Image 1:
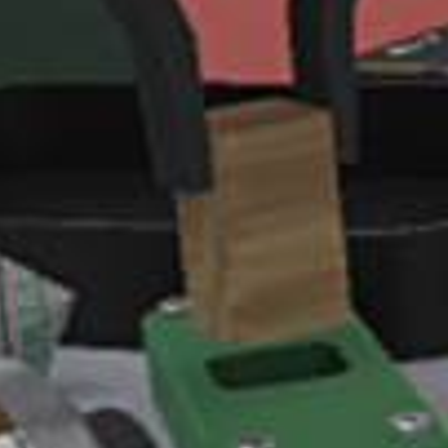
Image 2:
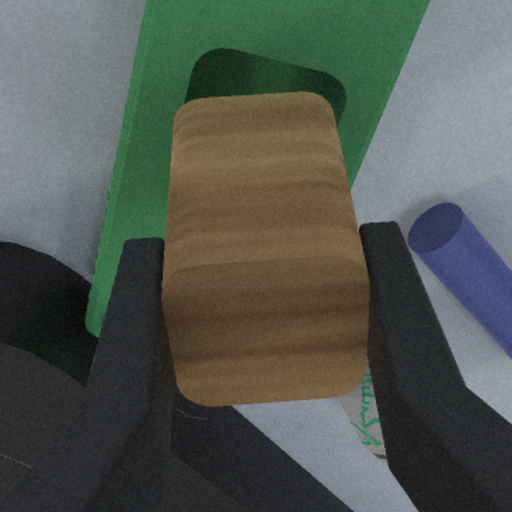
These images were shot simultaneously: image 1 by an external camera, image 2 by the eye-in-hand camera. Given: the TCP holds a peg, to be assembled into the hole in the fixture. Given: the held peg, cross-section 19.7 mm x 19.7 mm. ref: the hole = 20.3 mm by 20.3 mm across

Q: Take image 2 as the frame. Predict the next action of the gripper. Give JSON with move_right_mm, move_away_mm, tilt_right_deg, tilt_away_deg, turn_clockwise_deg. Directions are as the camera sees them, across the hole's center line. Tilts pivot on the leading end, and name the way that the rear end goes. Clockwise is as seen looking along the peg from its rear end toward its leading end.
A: {"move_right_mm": 0.4, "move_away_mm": -1.2, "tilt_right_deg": 0, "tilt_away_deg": 0, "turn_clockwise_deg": 19}
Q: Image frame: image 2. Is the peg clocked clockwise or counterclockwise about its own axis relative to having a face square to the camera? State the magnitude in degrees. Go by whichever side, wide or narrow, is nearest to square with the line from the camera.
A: 0°
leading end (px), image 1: (271, 321)
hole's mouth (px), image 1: (277, 365)
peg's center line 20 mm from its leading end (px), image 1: (256, 191)
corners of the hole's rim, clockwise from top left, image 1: (200, 358), (331, 339), (356, 373), (220, 393)
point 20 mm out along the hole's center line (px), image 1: (263, 236)
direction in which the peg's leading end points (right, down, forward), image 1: [0.07, 0.95, 0.29]
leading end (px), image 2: (257, 164)
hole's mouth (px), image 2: (257, 130)
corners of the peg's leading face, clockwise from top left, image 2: (169, 100), (334, 89), (334, 221), (188, 231)
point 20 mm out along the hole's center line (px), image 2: (264, 220)
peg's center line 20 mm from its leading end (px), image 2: (264, 264)
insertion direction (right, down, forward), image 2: [-0.07, -0.67, 0.74]
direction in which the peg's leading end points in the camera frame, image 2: [-0.07, -0.67, 0.74]
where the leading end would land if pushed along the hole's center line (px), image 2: (255, 137)
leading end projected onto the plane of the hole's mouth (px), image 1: (275, 363)
